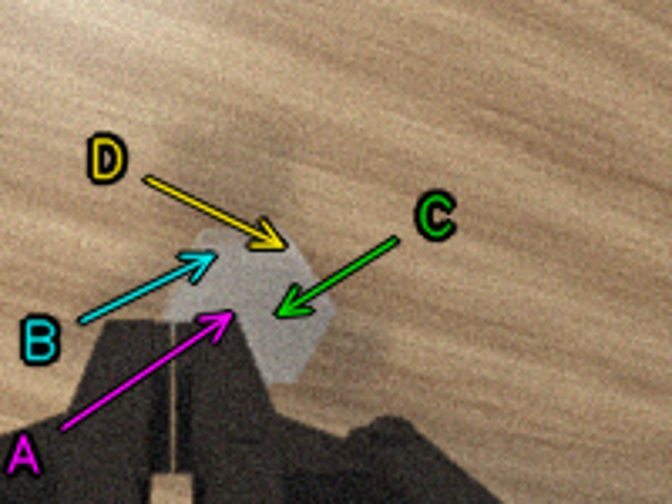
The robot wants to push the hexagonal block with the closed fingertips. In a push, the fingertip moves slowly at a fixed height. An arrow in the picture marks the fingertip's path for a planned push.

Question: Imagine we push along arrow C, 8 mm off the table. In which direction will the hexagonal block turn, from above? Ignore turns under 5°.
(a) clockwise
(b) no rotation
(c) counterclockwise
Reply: a
